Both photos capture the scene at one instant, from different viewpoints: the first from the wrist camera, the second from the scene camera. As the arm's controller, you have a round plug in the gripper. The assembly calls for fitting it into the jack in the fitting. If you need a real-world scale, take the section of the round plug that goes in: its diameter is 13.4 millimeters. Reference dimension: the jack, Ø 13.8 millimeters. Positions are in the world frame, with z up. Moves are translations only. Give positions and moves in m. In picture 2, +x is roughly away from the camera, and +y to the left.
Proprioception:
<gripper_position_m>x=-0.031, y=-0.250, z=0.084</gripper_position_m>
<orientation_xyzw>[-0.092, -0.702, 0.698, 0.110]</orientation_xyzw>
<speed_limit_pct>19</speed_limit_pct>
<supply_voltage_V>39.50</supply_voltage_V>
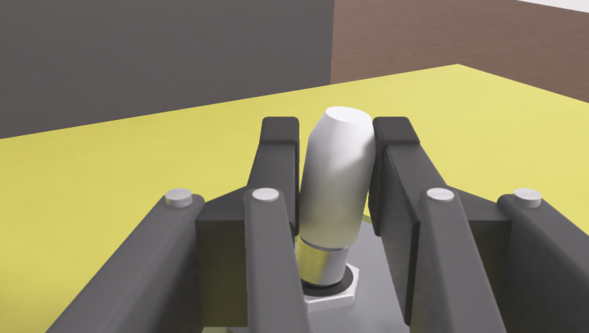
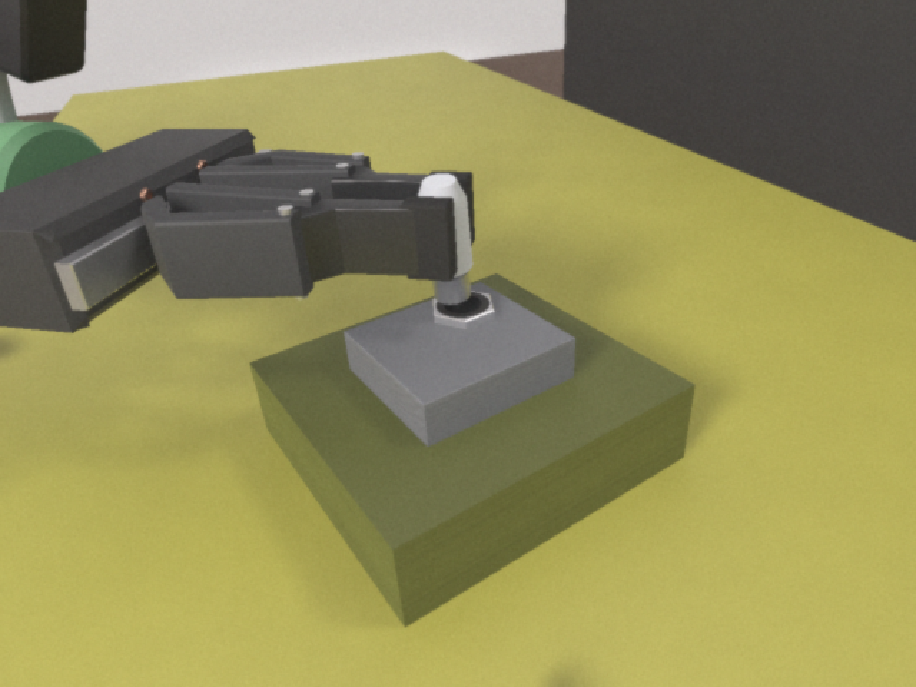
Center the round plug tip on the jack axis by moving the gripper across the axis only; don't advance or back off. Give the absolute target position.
x=-0.032, y=-0.253, z=0.084
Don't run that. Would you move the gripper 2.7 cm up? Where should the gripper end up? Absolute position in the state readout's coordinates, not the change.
x=-0.031, y=-0.250, z=0.111
